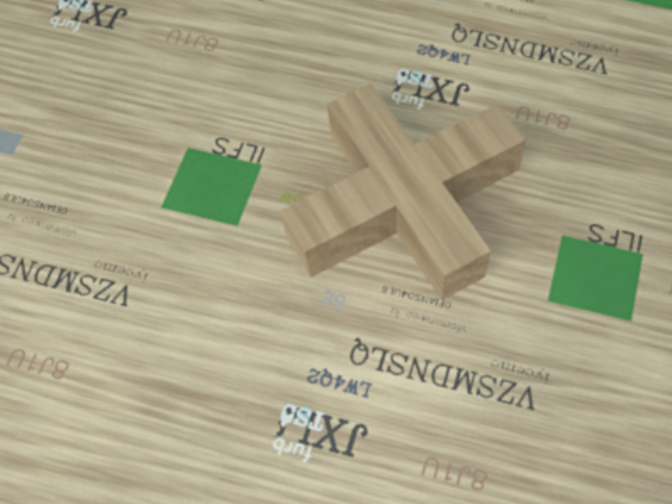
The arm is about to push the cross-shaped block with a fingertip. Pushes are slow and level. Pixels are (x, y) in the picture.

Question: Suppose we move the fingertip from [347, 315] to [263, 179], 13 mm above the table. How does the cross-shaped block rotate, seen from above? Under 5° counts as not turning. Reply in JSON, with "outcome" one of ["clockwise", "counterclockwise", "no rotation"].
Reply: {"outcome": "clockwise"}
